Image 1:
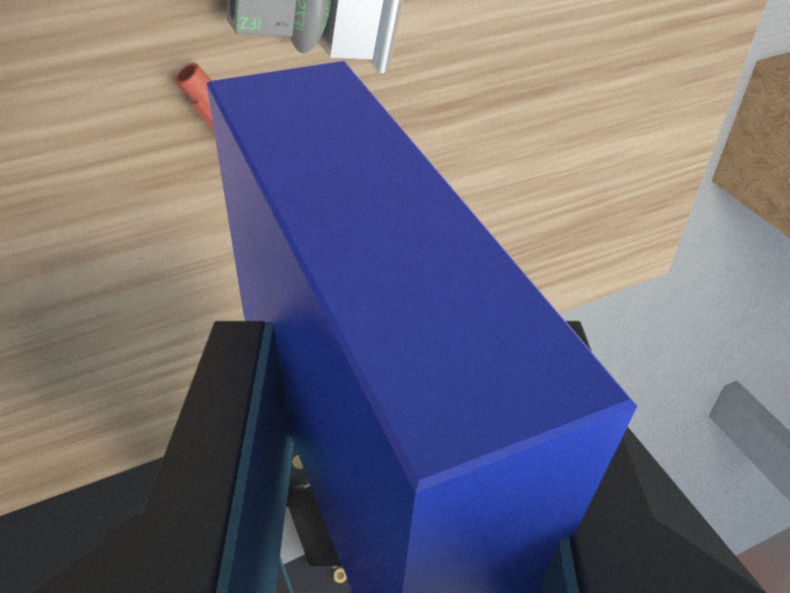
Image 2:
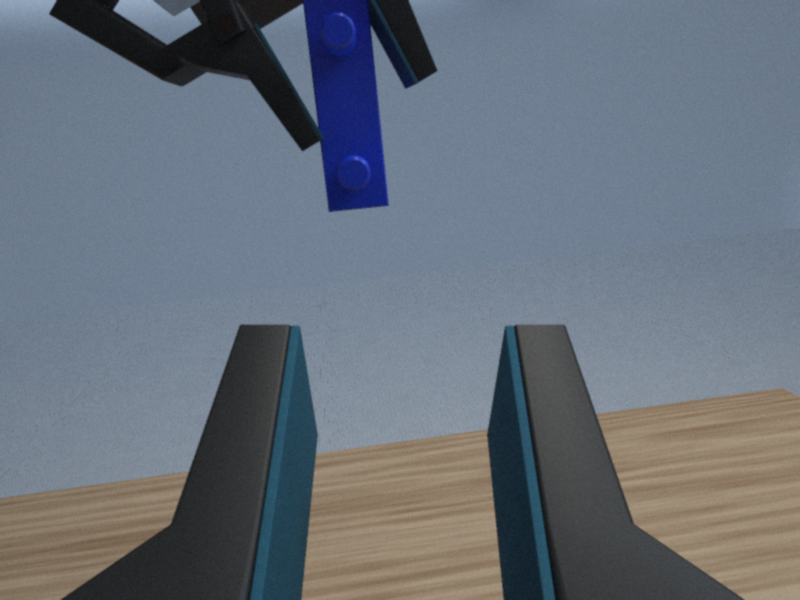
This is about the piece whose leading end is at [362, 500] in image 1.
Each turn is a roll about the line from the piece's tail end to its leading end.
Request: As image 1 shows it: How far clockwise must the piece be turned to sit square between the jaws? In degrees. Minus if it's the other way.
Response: 24
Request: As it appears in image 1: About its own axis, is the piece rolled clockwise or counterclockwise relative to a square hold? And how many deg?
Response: 24° counterclockwise
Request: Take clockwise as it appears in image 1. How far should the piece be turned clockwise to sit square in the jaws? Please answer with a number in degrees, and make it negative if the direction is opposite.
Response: 24
